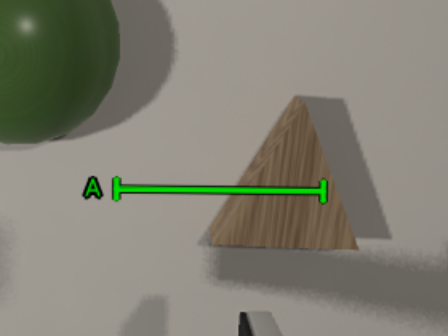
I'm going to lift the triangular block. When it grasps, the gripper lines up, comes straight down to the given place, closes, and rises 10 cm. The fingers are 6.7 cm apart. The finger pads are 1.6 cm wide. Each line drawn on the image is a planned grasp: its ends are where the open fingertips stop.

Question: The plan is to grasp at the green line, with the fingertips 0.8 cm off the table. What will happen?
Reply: A finger hits the triangular block on the way in.
